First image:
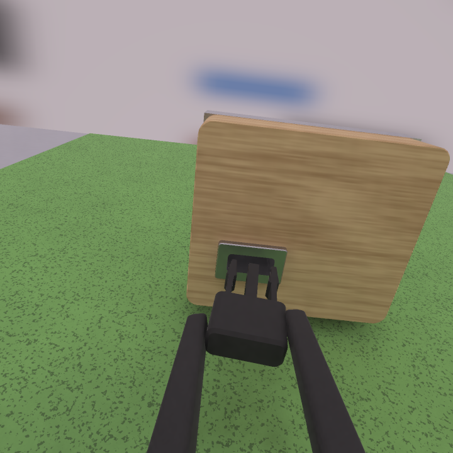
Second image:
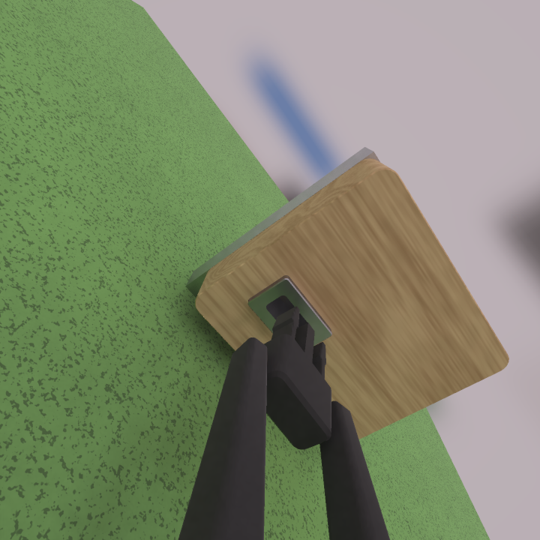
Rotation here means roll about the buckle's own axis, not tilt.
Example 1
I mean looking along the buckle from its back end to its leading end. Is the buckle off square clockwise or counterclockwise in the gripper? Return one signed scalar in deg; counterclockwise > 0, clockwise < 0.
-11

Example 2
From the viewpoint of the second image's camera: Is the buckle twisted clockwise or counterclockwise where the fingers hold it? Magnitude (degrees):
clockwise, 11°

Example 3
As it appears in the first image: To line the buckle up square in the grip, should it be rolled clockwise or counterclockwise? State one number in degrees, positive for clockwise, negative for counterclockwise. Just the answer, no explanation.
-11

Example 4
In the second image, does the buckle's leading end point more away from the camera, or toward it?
away
